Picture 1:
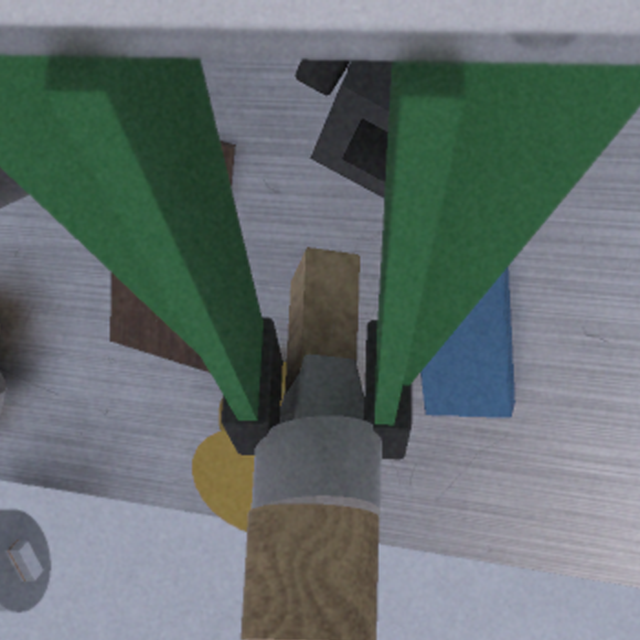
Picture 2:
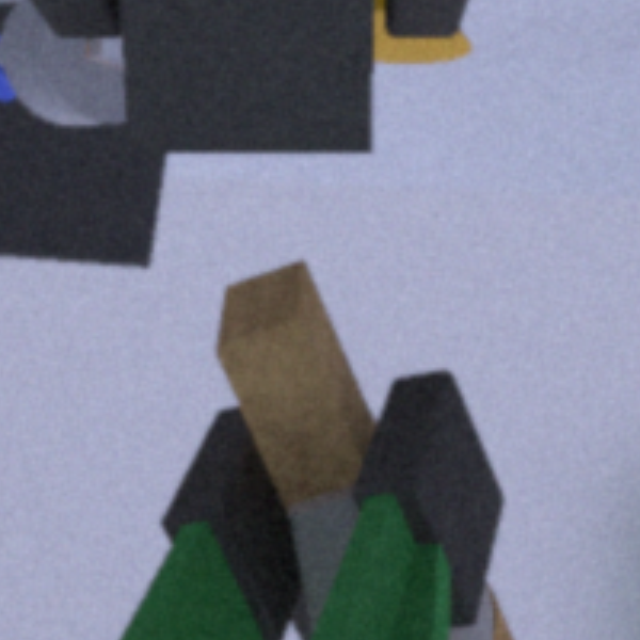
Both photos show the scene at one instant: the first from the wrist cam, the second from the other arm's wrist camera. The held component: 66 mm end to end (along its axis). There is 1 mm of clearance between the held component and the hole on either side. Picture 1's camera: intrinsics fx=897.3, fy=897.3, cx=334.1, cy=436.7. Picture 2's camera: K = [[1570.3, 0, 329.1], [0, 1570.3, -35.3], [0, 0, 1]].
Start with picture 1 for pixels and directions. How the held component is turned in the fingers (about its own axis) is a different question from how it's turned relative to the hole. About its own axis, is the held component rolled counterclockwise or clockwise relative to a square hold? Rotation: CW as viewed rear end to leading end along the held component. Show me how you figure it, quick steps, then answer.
Across its leading end, its midline runs from [299, 263] to [349, 269]
Square in the fingers, that would run from [299, 265] to [349, 267]
So it's rolled about 15° clockwise
Answer: Clockwise
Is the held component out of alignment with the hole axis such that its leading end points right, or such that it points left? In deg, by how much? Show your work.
Leading end at [324, 266]
50 mm back along its center line: [312, 541]
If it were straight, that would be at [203, 516]
The difference has a component of 109.0 px right
At about 5.98 px/mm, that's 109.0 / 5.98 = 18.2 mm
Its rear end leans asin(18.2 / 50) = 21° that way, so its leading end points left
Answer: 21° left
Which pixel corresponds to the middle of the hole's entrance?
[378, 154]
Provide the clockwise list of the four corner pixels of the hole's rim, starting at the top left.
[361, 117], [419, 149], [394, 187], [341, 159]
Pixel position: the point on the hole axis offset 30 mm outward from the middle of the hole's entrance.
[313, 289]
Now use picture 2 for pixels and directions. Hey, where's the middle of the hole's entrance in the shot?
[256, 91]
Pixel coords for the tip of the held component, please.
[260, 301]
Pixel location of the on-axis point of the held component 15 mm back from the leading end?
[311, 415]
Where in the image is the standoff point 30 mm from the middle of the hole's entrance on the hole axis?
[260, 340]
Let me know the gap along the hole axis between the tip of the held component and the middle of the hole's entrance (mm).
25.1
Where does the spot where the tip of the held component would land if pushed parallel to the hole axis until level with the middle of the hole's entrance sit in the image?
[256, 91]
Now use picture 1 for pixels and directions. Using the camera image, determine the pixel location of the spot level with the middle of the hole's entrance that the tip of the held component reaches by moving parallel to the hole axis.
[378, 154]
